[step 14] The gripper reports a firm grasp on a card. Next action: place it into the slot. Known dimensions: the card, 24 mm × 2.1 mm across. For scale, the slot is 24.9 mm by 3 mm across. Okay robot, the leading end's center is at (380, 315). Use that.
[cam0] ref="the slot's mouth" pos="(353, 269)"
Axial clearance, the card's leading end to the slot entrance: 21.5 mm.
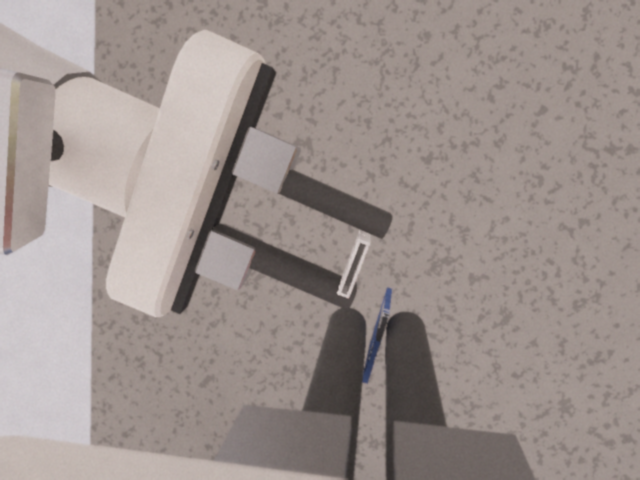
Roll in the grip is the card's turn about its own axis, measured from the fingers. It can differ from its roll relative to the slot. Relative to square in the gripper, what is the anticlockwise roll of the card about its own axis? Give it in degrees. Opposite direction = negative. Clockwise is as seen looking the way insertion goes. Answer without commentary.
-14.1

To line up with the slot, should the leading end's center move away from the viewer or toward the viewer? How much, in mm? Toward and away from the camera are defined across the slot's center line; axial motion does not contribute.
12.1 mm toward

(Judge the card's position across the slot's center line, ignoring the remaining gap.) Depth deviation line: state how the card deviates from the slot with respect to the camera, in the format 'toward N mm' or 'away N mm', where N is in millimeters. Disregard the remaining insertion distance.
away 12.1 mm

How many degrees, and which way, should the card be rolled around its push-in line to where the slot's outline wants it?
4.6° clockwise.

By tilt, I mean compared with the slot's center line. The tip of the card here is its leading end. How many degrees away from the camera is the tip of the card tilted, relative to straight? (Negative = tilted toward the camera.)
1.7°

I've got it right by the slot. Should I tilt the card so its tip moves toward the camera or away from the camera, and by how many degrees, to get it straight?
Tip toward the camera, 1.7°

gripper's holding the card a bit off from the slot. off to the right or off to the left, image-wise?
to the right

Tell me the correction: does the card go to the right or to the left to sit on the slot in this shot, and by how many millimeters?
To the left, 12.7 millimeters

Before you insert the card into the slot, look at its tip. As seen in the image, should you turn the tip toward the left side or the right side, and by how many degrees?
The left side, 4.3 degrees

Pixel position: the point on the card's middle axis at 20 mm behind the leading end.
(377, 335)

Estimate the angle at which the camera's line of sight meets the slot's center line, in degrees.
15.6

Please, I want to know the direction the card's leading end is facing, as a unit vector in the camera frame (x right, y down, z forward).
[0.21, -0.16, 0.97]

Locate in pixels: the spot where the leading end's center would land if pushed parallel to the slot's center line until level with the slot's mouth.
(380, 297)

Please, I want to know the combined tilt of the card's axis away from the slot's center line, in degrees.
4.6
